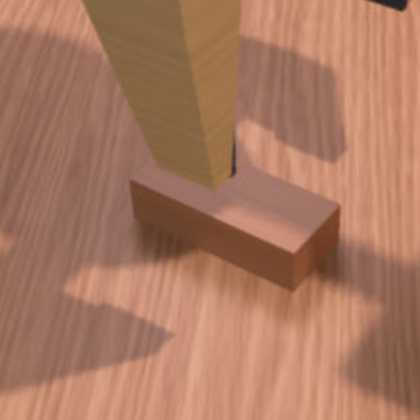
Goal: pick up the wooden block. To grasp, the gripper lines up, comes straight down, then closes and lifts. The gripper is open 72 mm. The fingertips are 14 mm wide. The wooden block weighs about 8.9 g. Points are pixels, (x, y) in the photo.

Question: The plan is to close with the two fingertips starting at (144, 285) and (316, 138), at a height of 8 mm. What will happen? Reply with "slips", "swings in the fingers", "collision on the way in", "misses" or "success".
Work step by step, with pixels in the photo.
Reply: Way in: clear.
The fingers overlap it by 6 mm from their tips.
Width at the pads: 21 mm
Once gripped, the pads press on it head-on.
Weight: about 8.9 g
Center of mass: (235, 211), 1 mm horizontally from the middle of where it's gripped
The pads can hold that.
Answer: success
